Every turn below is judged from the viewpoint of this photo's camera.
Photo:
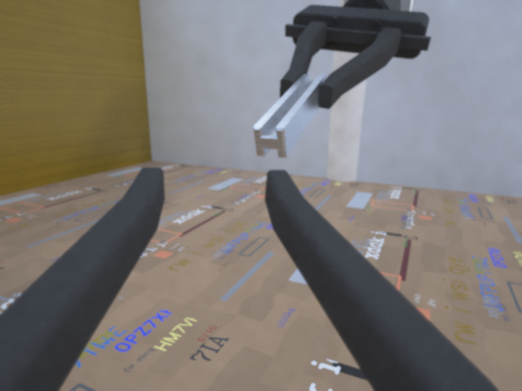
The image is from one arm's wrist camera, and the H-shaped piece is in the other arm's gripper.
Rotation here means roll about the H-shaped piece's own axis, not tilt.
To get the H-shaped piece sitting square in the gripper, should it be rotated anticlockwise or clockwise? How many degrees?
Clockwise, 7 degrees

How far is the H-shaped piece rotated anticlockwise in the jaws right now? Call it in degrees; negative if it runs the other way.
+7
